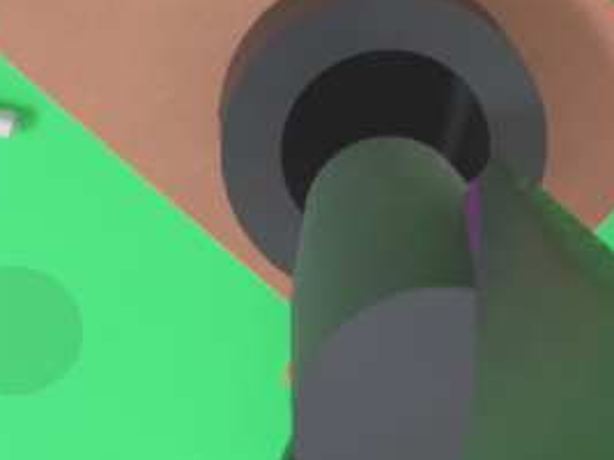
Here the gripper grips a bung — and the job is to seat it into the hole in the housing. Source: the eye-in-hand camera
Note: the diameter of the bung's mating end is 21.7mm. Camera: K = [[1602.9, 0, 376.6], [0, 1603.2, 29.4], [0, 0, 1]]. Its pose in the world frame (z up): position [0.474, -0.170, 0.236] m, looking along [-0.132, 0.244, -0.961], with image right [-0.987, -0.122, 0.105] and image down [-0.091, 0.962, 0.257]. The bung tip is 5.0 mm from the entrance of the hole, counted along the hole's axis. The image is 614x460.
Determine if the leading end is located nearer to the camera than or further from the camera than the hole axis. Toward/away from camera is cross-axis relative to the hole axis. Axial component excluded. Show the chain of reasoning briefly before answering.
Leading end at (386, 213), hole at (385, 151)
Gap along the axis ≈ 5.0 mm
Pushed straight in, it lands at (381, 196)
Its miss has a component of 41.9 px further from the camera
Scale that way ≈ 8.76 px/mm
Offset = 41.9 / 8.76 = 4.8 mm
Answer: further
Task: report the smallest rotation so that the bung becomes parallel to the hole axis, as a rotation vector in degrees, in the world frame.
[0, -1, 0]
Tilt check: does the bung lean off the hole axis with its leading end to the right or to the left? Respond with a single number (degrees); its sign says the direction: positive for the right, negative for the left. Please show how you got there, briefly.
Leading end at (386, 213)
30 mm back along its center line: (417, 338)
If it were straight, that would be at (425, 341)
The difference has a component of 6.2 px to the left
At about 11.59 px/mm, that's 6.2 / 11.59 = 0.5 mm
Its back end leans asin(0.5 / 30) = 1° that way, so its leading end points to the right
Answer: 1
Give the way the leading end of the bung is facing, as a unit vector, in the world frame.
[-0.02, 0.01, -1.00]
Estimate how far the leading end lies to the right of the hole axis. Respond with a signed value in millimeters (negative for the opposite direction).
-1.9
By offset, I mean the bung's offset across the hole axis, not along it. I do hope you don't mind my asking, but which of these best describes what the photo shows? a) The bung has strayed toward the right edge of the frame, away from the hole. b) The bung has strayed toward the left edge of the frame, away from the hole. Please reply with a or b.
b
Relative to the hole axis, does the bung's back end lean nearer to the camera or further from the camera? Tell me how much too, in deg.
nearer, 1 degree
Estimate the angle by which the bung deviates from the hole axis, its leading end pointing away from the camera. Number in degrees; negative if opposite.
1
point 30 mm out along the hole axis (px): (423, 262)
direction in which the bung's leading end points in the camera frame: [-0.08, -0.25, 0.96]
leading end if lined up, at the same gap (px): (391, 167)
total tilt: 1 degree
